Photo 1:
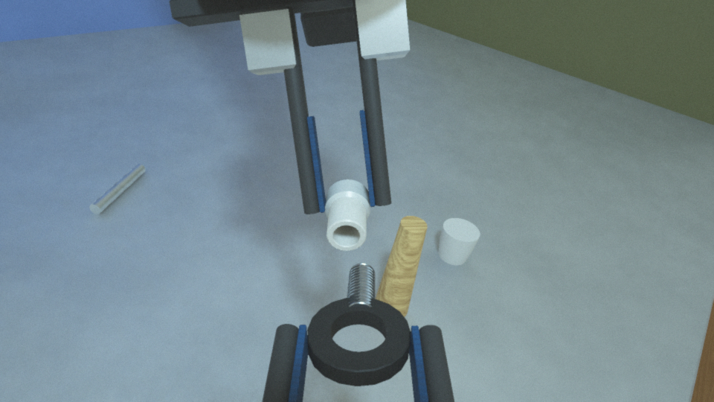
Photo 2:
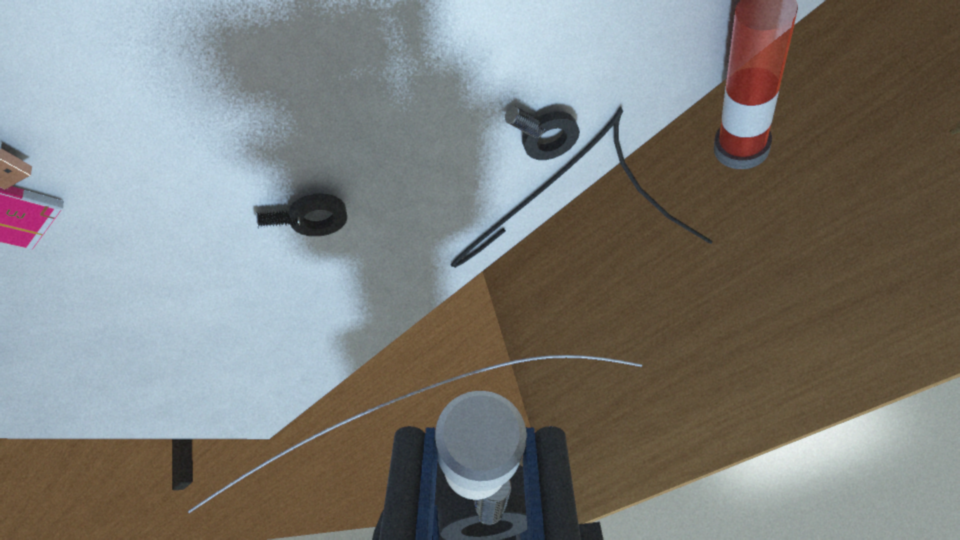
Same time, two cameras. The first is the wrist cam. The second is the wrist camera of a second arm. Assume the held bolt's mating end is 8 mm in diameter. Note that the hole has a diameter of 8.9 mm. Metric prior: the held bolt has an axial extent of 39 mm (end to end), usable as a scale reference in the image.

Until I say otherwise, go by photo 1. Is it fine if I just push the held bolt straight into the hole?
No. Tilt the held bolt's back end 2 degrees right and 7 degrees farther from the camera, pivoting on its tip. Shift the held bolt 5.2 mm left. Then push it straight in.
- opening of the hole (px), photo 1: x=346, y=236
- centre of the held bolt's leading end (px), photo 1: x=362, y=273
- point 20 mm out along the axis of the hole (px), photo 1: x=344, y=279
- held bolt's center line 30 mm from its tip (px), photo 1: x=358, y=348
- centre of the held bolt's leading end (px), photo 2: x=494, y=484
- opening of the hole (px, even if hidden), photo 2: x=475, y=466
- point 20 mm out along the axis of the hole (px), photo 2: x=472, y=488
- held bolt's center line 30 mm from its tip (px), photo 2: x=485, y=523
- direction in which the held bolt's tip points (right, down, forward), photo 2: [0.07, -0.63, -0.77]
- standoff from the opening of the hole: 17.6 mm
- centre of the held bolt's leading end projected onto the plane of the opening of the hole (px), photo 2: x=500, y=465
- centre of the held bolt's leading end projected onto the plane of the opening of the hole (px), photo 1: x=362, y=235
